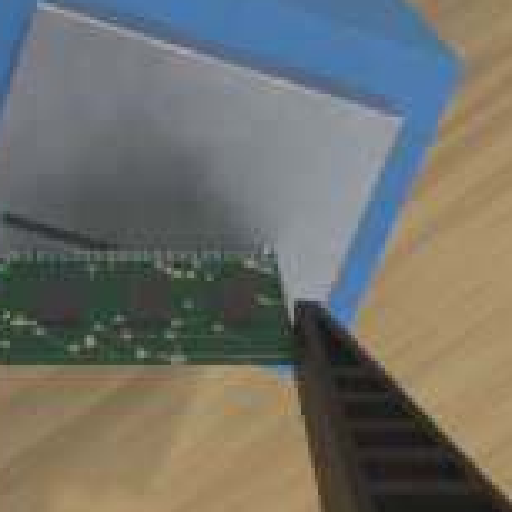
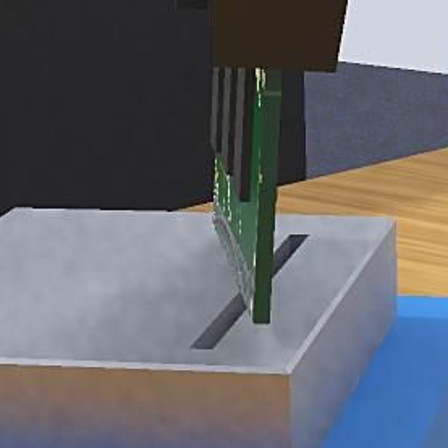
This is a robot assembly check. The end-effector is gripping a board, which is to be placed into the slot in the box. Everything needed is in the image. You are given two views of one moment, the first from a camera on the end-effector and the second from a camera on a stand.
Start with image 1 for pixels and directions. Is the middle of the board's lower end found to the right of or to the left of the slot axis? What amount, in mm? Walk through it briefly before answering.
Leading end at [136, 253], slot at [134, 257]
Gap along the axis ≈ 1.7 mm
Pushed straight in, it lands at [136, 249]
Its miss has a component of 2.6 px right
Scale that way ≈ 5.76 px/mm
Offset = 2.6 / 5.76 = 0.5 mm
Final answer: right, 0.5 mm

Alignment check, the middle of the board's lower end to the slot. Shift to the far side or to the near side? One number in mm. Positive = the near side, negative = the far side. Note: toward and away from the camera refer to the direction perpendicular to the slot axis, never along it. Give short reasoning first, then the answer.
Image 1: leading end at [136, 253], slot at [134, 257]
Image 2: leading end at [238, 269], slot at [255, 285]
Let g be the gap along the axis, d the offset away from image 1's camera, and s the offset to the right in image 1
s ≈ 0.4 mm
In image 1 it looks -0.8 mm out along the axis: 0.44 g + 0.9 d = -0.8
In image 2 it looks 1.7 mm out along the axis: 0.97 g + 0.02 d + 0.24 s = 1.7
Solving: g = 1.7 mm, d = -1.7 mm
Final answer: -1.7

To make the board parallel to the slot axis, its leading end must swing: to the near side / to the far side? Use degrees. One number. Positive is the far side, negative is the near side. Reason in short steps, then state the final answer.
Leading end at [136, 253]
30 mm back along its center line: [139, 356]
If it were straight, that would be at [136, 342]
The difference has a component of 14.8 px to the far side
At about 5.97 px/mm, that's 14.8 / 5.97 = 2.5 mm
Its rear end leans asin(2.5 / 30) = 5° that way, so its leading end points to the near side
Final answer: 5

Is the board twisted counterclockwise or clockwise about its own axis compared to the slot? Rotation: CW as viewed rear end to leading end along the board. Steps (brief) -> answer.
Across its leading end, its midline runs from [1, 253] to [271, 253]
Matched to the slot, that would run from [6, 216] to [262, 289]
So it's rolled about 18° counterclockwise
Final answer: counterclockwise
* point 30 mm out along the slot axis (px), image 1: [133, 346]
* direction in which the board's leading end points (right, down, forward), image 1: [0.00, -0.39, 0.92]
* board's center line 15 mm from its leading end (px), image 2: [244, 123]
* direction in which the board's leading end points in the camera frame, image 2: [-0.07, 0.93, 0.37]
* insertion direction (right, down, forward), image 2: [0.01, 0.92, 0.40]
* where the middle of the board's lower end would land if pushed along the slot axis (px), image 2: [238, 285]
